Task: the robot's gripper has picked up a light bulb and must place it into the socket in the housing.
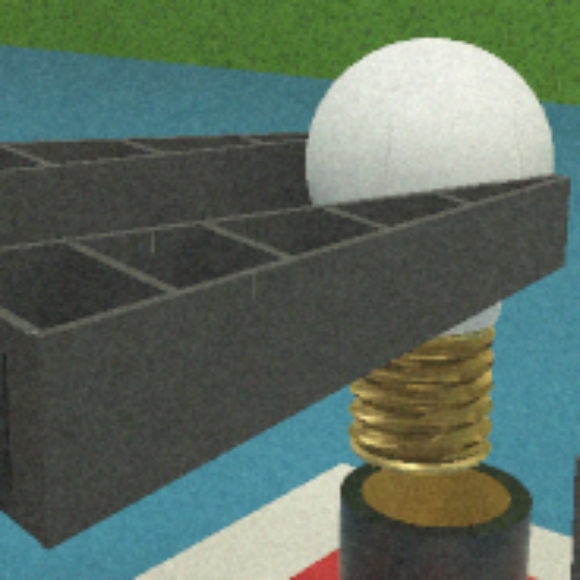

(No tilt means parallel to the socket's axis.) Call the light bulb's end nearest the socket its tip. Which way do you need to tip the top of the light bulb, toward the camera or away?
toward
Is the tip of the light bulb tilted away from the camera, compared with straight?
No
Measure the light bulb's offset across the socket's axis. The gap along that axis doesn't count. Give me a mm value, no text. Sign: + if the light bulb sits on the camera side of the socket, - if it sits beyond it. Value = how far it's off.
2
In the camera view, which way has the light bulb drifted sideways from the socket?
To the left
